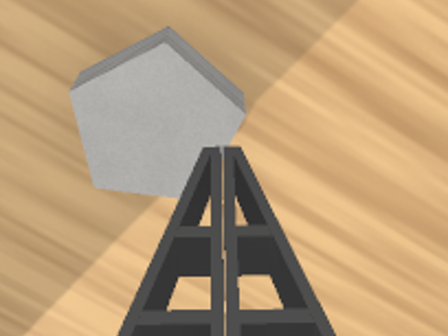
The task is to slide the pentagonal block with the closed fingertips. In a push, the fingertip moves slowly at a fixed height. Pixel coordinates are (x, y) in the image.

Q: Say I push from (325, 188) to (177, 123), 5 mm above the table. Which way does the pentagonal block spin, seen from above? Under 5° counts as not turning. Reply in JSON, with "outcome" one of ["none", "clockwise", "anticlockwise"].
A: {"outcome": "none"}
